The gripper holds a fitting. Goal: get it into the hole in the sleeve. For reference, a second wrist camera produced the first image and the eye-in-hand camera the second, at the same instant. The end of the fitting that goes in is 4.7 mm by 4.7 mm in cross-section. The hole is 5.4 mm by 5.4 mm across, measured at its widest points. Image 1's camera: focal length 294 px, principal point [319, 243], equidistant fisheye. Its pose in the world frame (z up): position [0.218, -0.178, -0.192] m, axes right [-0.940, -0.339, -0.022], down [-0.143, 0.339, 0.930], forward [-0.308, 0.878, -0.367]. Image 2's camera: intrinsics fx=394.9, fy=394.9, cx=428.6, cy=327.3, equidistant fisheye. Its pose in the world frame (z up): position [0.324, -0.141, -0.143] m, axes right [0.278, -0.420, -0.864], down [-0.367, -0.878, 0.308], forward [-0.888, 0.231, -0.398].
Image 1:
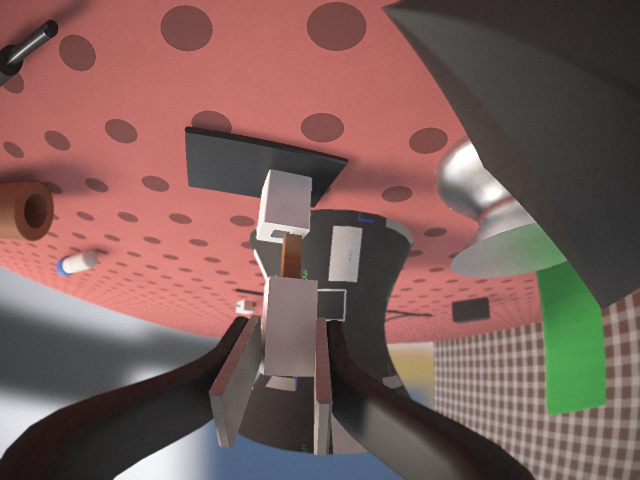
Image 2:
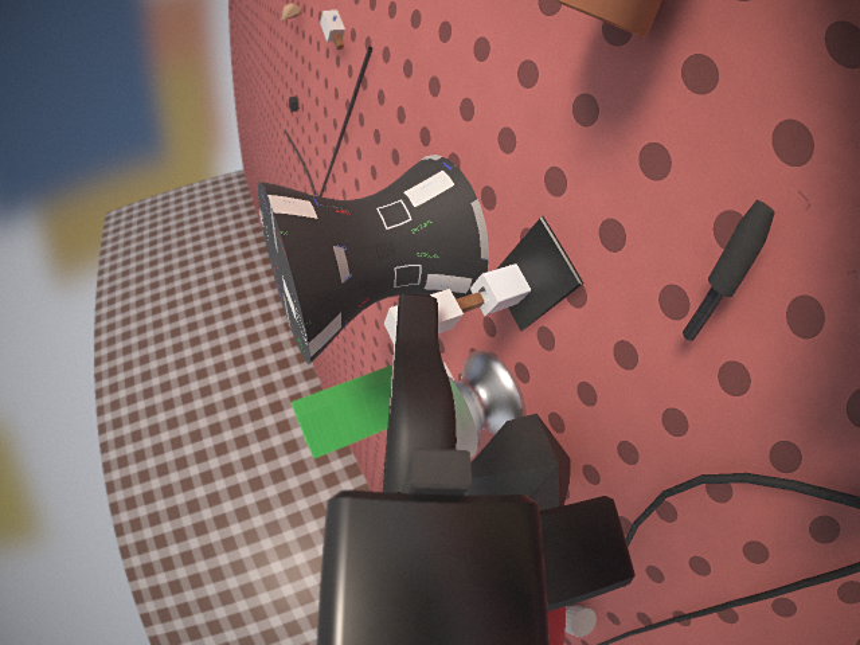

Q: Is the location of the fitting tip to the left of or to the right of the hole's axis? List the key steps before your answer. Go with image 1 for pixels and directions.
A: Tip at [292, 237], hole at [281, 234]
Gap along the axis ≈ 0.3 mm
Pushed straight in, it lands at [292, 236]
Its miss has a component of 10.8 px right
Scale that way ≈ 3.6 px/mm
Offset = 10.8 / 3.6 = 3.0 mm
=> right
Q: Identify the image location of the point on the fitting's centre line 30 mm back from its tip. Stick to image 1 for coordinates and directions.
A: [287, 347]
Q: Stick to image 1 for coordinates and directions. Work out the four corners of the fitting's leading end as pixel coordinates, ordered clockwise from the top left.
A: [285, 232], [302, 235], [298, 241], [282, 239]
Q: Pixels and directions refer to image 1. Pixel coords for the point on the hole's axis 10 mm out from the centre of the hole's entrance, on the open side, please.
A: [279, 269]
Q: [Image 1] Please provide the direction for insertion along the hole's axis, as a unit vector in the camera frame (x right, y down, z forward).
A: [0.02, -0.93, 0.37]
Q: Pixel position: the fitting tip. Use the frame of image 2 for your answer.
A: [480, 299]
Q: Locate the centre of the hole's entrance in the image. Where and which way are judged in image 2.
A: [483, 295]
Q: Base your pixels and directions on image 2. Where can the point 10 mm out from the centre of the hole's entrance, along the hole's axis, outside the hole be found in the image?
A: [461, 302]
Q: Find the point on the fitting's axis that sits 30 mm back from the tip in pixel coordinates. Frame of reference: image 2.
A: [410, 323]
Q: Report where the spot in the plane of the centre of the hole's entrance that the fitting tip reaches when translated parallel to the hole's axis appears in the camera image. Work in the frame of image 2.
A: [480, 299]
